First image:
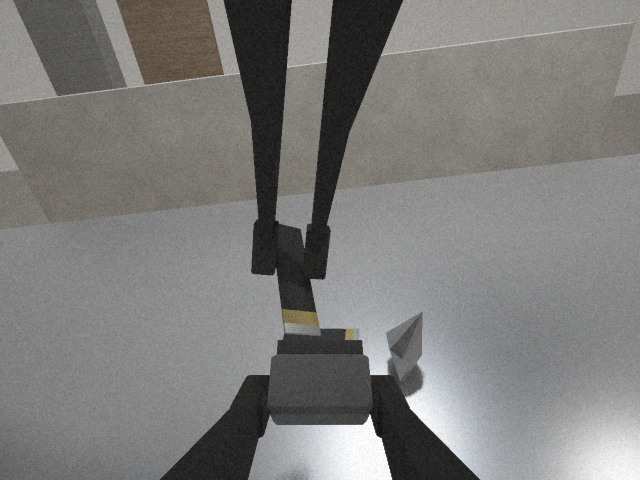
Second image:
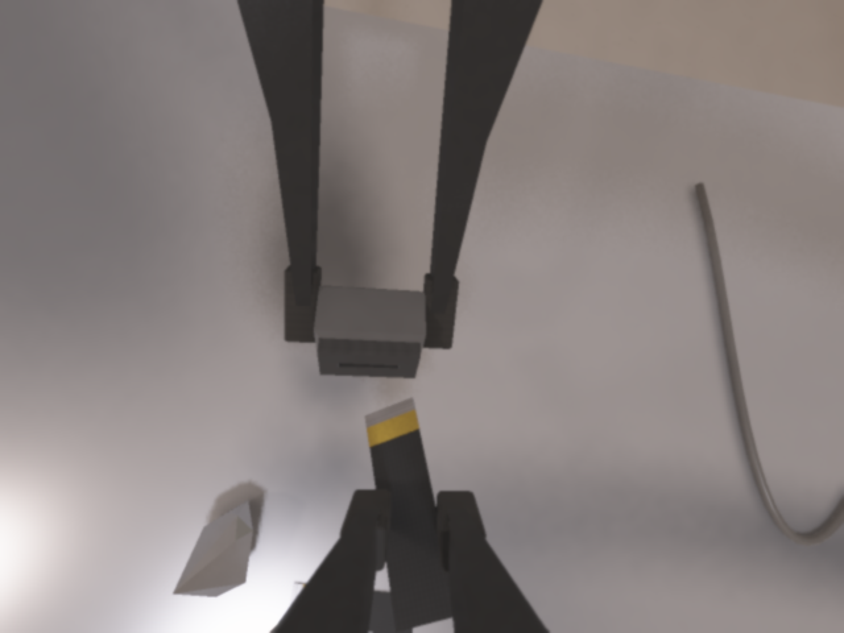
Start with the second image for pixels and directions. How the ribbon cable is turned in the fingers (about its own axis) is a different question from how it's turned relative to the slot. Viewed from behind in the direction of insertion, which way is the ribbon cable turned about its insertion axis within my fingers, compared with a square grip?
Anticlockwise
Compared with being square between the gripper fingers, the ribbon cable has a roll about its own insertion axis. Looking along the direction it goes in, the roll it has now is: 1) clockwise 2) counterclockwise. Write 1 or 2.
2
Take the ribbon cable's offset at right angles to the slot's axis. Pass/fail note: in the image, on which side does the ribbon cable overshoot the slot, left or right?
Right
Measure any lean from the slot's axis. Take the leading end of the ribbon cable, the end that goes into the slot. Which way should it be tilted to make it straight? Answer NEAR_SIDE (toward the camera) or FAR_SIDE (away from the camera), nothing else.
NEAR_SIDE
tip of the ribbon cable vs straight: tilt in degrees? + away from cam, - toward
+3°
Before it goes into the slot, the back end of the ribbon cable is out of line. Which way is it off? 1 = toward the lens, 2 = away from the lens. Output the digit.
1
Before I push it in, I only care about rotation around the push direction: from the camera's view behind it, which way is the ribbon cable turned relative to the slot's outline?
Counterclockwise
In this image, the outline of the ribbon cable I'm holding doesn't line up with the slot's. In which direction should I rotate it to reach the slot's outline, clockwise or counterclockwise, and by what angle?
Clockwise, 32°.
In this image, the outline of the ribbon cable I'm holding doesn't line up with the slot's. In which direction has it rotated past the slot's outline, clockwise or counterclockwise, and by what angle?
Counterclockwise, 32°.
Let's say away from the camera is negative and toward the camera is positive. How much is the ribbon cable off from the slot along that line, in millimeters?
-9 mm
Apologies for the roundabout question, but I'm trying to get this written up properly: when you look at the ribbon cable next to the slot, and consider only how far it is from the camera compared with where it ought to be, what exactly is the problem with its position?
It's too far from the camera
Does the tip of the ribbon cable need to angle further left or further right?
Further right
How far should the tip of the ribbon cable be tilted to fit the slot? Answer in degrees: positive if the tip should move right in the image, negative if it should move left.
+10°
